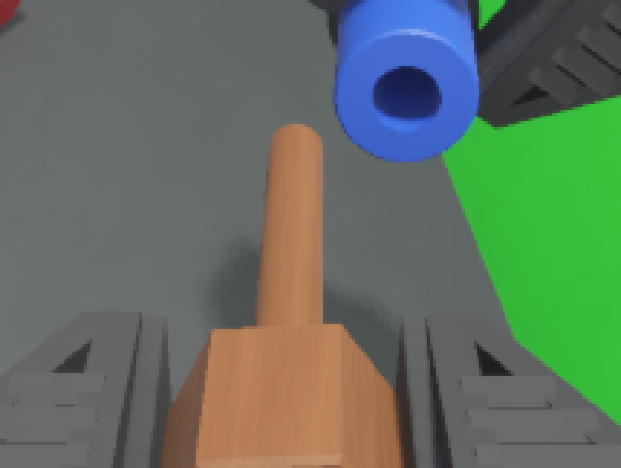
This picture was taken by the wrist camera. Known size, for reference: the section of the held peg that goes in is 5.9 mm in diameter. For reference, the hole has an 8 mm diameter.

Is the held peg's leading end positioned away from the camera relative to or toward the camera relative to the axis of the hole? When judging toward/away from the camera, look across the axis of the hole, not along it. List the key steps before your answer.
Tip at (295, 147), hole at (406, 99)
Gap along the axis ≈ 10.6 mm
Pushed straight in, it lands at (301, 102)
Its miss has a component of 7.2 px away from the camera
Scale that way ≈ 8.11 px/mm
Offset = 7.2 / 8.11 = 0.9 mm
Answer: Away
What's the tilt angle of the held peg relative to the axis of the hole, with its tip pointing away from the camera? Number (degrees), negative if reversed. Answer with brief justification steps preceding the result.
Tip at (295, 147)
50 mm back along its center line: (283, 445)
If it were straight, that would be at (259, 461)
The difference has a component of 16.0 px toward the camera
At about 9.81 px/mm, that's 16.0 / 9.81 = 1.6 mm
Its back end leans asin(1.6 / 50) = 2° that way, so its tip points away from the camera
Answer: 2
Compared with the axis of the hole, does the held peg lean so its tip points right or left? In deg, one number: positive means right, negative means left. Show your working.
Tip at (295, 147)
50 mm back along its center line: (283, 445)
If it were straight, that would be at (259, 461)
The difference has a component of 24.7 px right
At about 13.15 px/mm, that's 24.7 / 13.15 = 1.9 mm
Its back end leans asin(1.9 / 50) = 2° that way, so its tip points left
Answer: -2
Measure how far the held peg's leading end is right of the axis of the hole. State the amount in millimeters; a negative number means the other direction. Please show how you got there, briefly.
Tip at (295, 147), hole at (406, 99)
Gap along the axis ≈ 10.6 mm
Pushed straight in, it lands at (301, 102)
Its miss has a component of 104.7 px left
Scale that way ≈ 8.82 px/mm
Offset = 104.7 / 8.82 = 11.9 mm
Answer: -11.9
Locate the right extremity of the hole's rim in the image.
(441, 101)
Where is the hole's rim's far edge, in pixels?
(403, 131)
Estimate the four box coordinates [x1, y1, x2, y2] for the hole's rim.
[370, 66, 441, 131]
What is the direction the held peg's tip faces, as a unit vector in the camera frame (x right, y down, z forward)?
[0.01, -0.60, 0.80]
